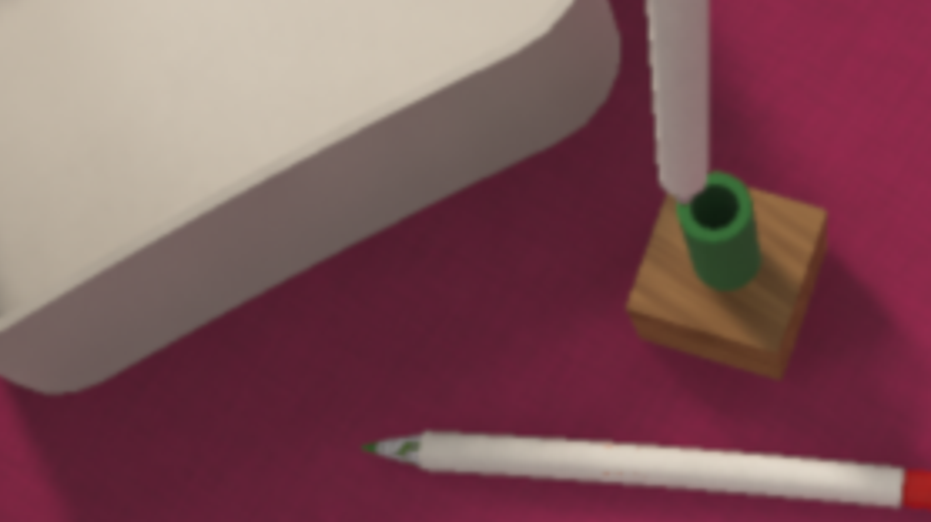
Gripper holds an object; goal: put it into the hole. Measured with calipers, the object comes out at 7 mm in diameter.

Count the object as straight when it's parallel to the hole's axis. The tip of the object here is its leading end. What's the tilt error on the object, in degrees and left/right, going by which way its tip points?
5.1° left
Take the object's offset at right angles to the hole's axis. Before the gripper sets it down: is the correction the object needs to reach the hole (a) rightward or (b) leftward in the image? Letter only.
a
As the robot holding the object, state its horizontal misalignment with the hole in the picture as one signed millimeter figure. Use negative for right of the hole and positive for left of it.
+5 mm
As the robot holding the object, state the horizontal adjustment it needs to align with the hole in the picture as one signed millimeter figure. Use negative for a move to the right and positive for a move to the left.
-5 mm
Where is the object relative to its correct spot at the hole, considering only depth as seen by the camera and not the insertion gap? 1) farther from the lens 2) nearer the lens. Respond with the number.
2
